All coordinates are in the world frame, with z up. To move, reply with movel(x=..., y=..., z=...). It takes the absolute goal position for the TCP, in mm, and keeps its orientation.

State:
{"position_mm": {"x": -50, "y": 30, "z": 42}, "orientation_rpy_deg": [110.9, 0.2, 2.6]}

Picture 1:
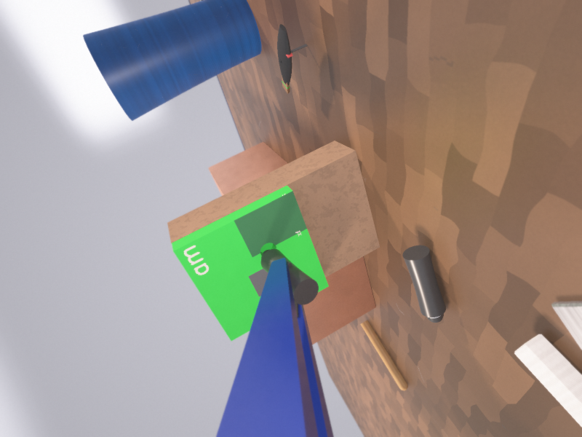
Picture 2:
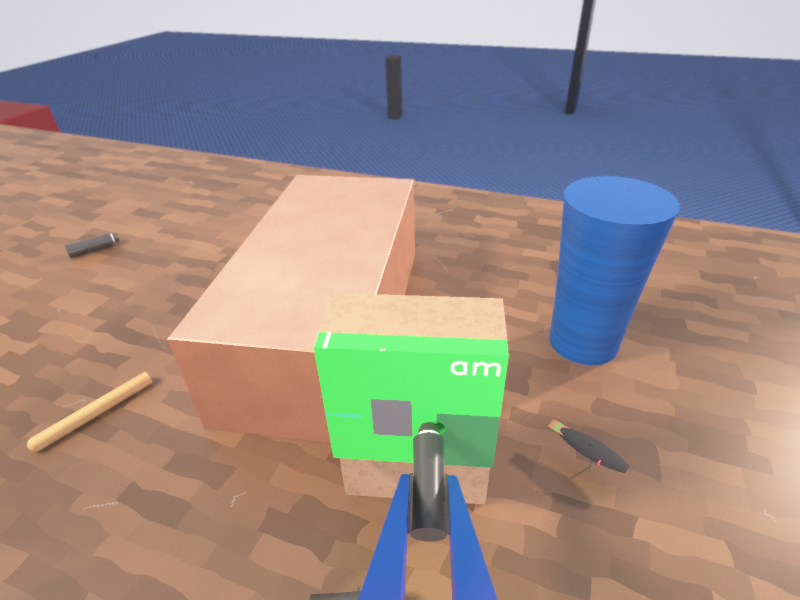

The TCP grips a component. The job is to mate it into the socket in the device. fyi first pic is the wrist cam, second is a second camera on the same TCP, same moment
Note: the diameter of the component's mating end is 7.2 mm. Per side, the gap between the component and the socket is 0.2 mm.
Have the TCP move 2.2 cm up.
movel(x=-50, y=30, z=64)
